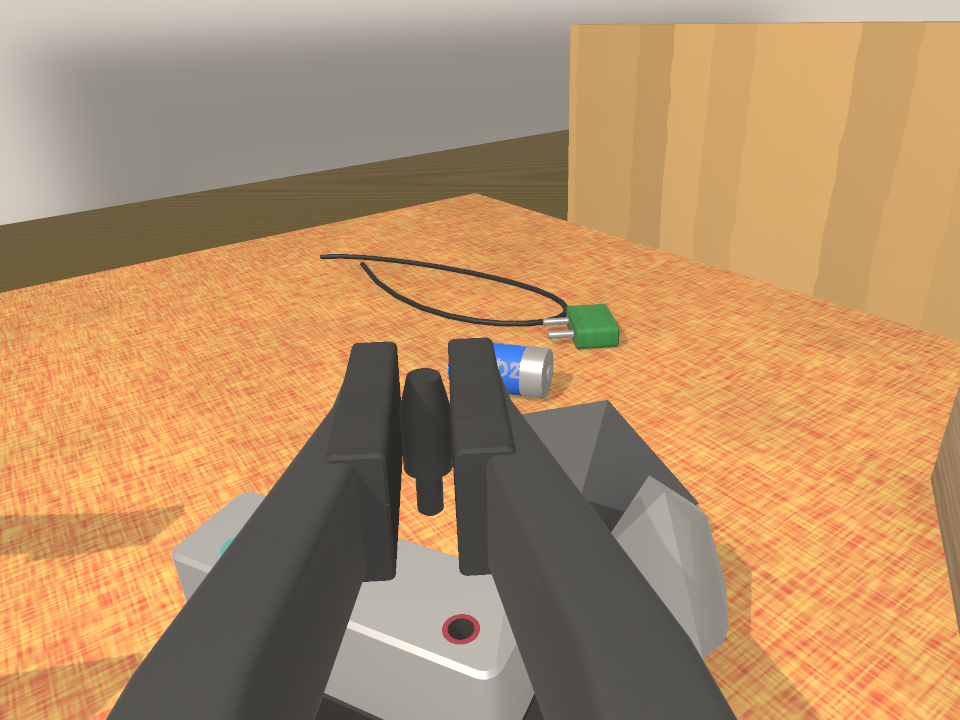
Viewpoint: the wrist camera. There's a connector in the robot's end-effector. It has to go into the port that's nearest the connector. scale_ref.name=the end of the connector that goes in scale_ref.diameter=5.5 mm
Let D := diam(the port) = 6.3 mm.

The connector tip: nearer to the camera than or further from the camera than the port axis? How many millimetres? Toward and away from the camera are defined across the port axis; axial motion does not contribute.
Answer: further, 1 mm
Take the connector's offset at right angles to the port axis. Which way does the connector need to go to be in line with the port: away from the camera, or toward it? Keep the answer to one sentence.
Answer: It needs to go toward the camera.
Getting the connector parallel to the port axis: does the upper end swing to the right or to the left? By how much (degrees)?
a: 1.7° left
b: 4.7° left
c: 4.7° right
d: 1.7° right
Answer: a
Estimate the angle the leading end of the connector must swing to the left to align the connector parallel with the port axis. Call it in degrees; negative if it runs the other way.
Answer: -1.7
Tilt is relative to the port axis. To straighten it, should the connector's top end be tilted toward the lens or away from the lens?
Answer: Toward the lens, 1.8 degrees.
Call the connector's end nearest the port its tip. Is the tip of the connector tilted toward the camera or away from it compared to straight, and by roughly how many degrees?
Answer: Toward the camera, 1.8°
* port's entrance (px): (461, 629)
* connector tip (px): (430, 510)
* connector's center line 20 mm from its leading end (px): (426, 427)
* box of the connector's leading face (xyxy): [421, 504, 439, 516]
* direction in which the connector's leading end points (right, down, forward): [0.02, 0.91, 0.42]
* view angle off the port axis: 42.1°
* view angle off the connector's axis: 53.0°
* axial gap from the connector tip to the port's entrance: 34 mm
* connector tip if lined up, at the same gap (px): (452, 510)
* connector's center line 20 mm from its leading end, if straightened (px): (423, 429)
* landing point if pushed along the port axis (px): (441, 628)
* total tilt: 2.5°
